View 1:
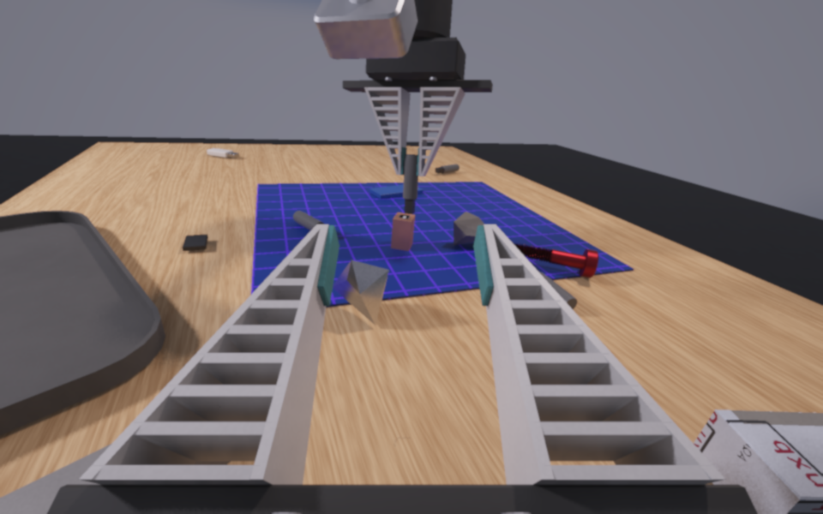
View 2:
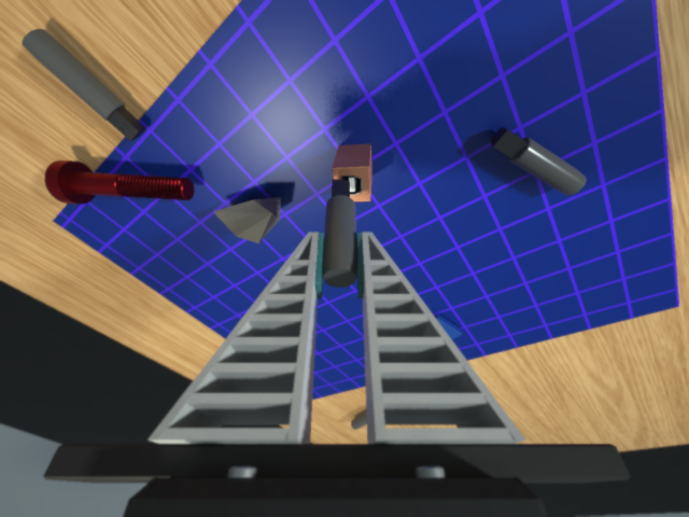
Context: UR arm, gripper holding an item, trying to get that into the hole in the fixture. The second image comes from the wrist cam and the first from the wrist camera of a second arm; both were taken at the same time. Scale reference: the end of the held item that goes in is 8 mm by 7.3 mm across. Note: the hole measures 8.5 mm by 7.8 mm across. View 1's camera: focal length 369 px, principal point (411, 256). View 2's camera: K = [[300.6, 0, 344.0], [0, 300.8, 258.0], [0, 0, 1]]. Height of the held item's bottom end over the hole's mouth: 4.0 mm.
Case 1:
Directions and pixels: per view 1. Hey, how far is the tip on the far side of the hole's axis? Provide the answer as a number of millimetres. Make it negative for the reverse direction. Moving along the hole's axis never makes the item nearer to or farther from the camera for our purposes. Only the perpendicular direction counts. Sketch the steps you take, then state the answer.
View 1: tip at (409, 213), hole at (404, 216)
View 2: tip at (340, 186), hole at (351, 185)
Let g be the gap along the axis, d the offset away from view 1's camera, and s the offset to the right in view 1
s ≈ 3.9 mm
In view 1 it looks 2.9 mm out along the axis: 0.94 g + 0.35 d = 2.9
In view 2 it looks 1.2 mm out along the axis: 0.45 g + 0.82 d + 0.35 s = 1.2
Solving: g = 4.0 mm, d = -2.4 mm
Answer: -2.4

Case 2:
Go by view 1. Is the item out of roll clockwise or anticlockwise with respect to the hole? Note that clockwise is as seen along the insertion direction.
clockwise

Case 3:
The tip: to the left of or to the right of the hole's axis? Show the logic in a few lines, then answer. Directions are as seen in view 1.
Tip at (409, 213), hole at (404, 216)
Gap along the axis ≈ 4.0 mm
Pushed straight in, it lands at (408, 217)
Its miss has a component of 4.6 px to the right
Scale that way ≈ 1.19 px/mm
Offset = 4.6 / 1.19 = 3.9 mm
Answer: right

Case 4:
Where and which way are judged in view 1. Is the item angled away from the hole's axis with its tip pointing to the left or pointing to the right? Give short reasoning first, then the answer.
Tip at (409, 213)
30 mm back along its center line: (411, 176)
If it were straight, that would be at (412, 177)
The difference has a component of 1.4 px to the left
At about 1.24 px/mm, that's 1.4 / 1.24 = 1.1 mm
Its tail end leans asin(1.1 / 30) = 2° that way, so its tip points to the right
Answer: right

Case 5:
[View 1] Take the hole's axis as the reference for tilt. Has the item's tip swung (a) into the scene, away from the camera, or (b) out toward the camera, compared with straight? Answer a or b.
b

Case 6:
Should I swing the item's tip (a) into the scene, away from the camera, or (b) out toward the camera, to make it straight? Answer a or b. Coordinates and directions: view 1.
a
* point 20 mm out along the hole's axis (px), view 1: (406, 193)
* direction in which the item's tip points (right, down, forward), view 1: [-0.05, 0.97, 0.25]
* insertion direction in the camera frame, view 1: [-0.09, 0.89, 0.45]
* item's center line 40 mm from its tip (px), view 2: (340, 260)
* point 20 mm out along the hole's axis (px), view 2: (348, 209)
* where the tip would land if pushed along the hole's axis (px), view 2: (341, 182)
